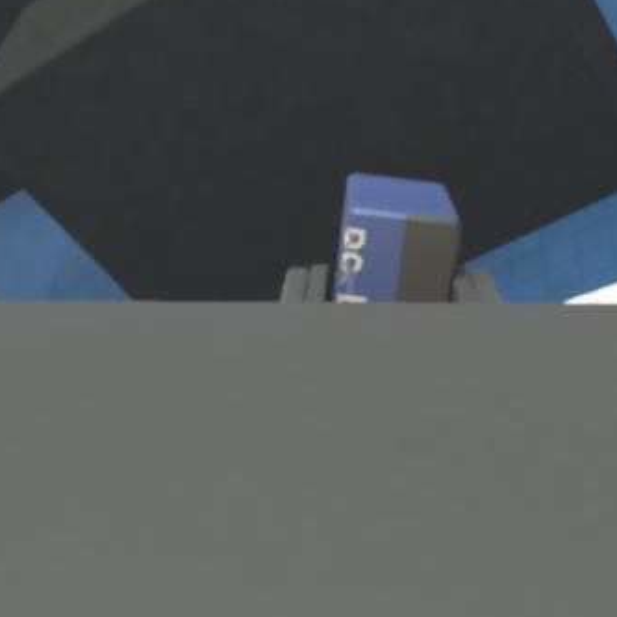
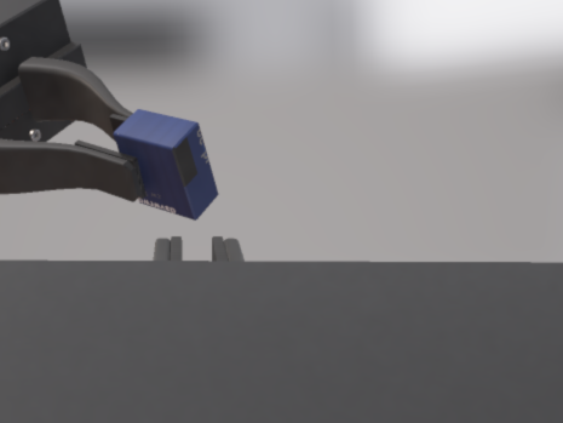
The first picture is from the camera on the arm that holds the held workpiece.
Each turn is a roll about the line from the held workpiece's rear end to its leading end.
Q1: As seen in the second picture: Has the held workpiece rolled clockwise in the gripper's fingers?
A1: no

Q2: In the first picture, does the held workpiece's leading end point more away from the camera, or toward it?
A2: away

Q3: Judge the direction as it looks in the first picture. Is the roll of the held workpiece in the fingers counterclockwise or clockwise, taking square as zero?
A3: clockwise

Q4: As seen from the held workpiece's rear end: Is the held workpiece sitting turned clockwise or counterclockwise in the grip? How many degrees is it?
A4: clockwise, 7 deg

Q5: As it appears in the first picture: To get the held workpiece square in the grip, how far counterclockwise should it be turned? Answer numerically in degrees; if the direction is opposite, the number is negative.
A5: 7
